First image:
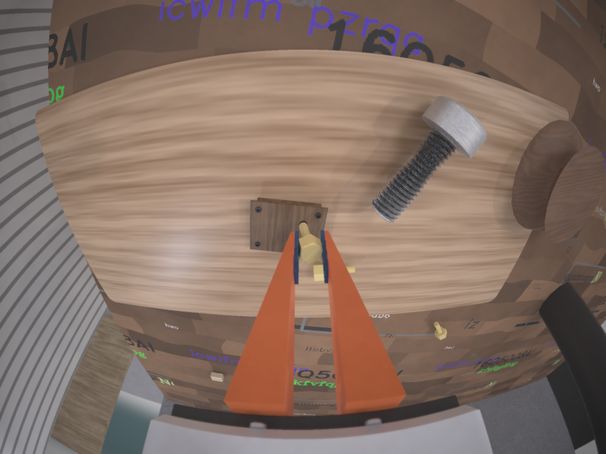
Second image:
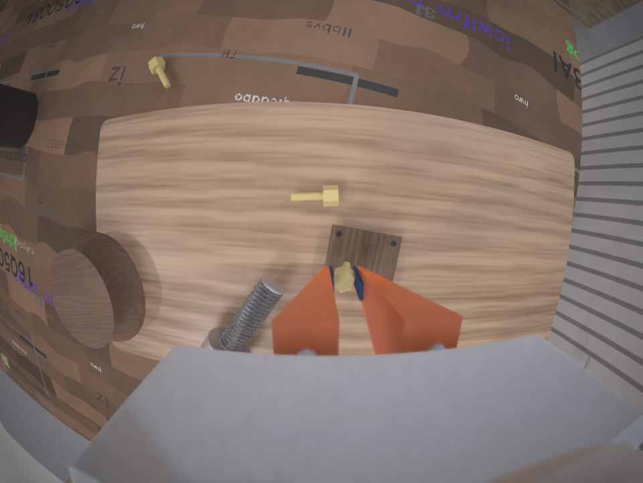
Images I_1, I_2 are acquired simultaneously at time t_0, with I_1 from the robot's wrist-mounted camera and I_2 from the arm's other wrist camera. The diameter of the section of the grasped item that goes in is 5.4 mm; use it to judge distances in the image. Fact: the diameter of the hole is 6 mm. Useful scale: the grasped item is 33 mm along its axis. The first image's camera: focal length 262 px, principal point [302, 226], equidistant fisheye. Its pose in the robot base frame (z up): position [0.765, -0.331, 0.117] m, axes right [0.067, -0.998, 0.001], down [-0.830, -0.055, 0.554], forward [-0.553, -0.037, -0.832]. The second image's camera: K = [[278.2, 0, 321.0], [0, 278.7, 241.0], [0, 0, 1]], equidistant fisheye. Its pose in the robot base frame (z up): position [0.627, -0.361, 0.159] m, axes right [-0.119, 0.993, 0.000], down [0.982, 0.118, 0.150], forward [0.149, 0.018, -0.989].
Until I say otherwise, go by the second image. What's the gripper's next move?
Swing the grasped item's tail end 8° right and 4° toward the top of the picture, pivoting on its tip. Then push it straight in.
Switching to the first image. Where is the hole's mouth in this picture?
[303, 224]
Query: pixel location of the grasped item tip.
[303, 226]
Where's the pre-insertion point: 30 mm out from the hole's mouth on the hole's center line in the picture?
[303, 252]
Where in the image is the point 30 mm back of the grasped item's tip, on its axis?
[310, 251]
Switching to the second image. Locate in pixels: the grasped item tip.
[346, 264]
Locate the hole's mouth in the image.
[346, 264]
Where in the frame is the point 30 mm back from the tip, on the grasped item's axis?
[343, 280]
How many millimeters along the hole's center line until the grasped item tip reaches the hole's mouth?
2 mm
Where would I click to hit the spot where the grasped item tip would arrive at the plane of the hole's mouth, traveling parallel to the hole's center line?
[346, 264]
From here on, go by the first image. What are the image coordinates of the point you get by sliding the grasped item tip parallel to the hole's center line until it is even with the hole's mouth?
[303, 224]
